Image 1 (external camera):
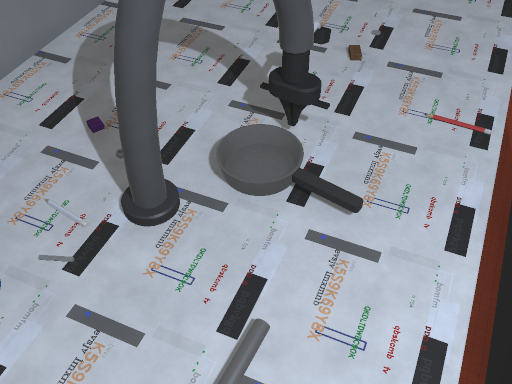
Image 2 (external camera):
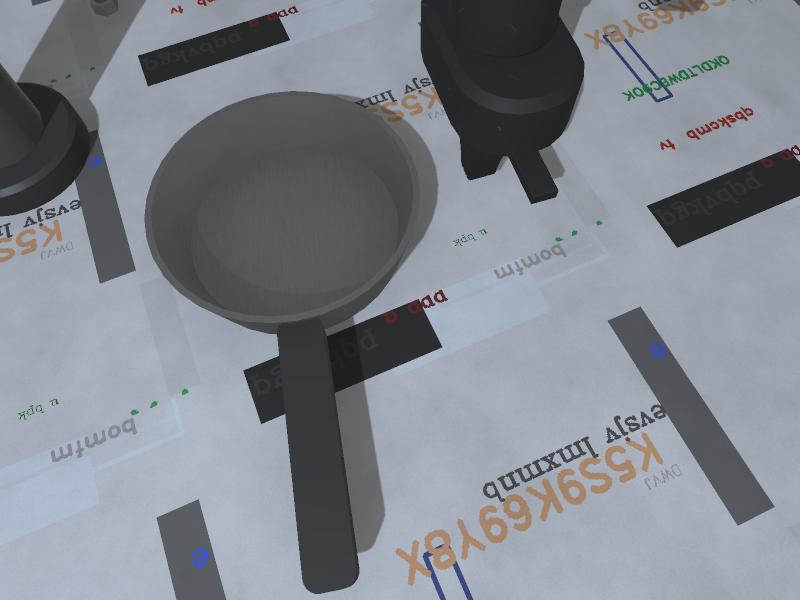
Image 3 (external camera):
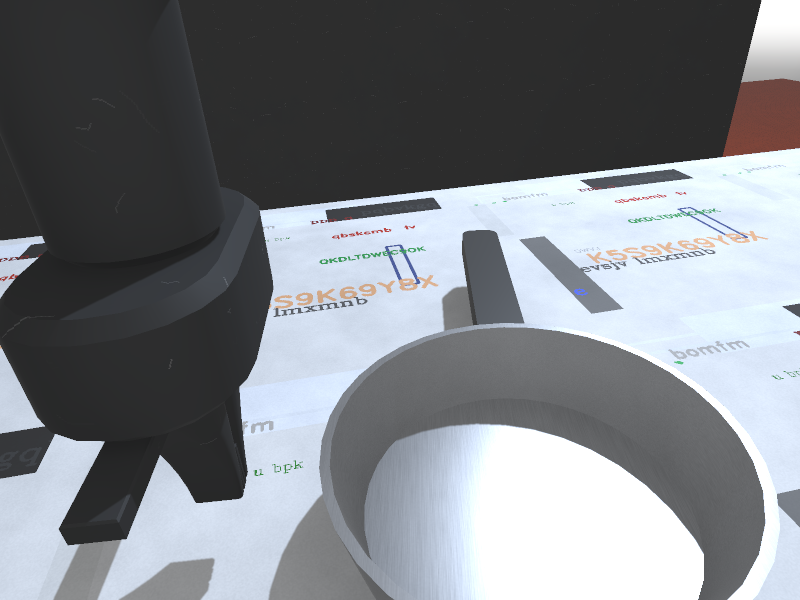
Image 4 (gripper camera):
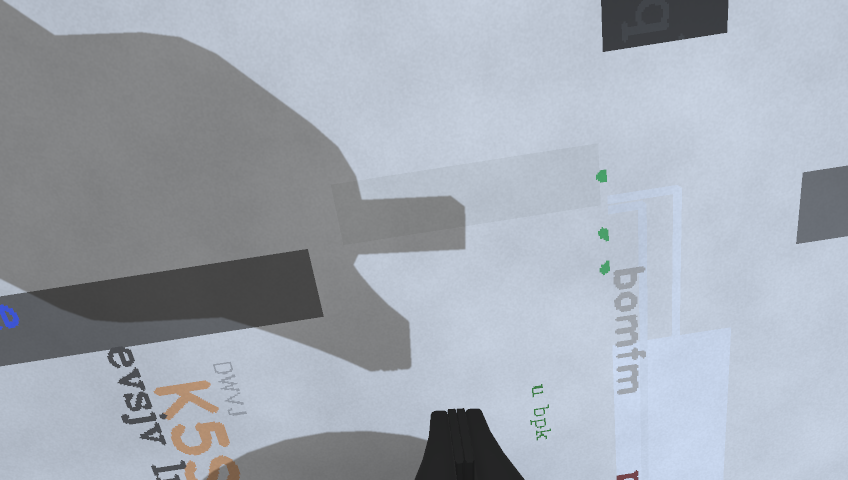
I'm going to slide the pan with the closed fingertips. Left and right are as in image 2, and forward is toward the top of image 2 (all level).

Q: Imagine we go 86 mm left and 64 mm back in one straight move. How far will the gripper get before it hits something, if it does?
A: About 31 mm
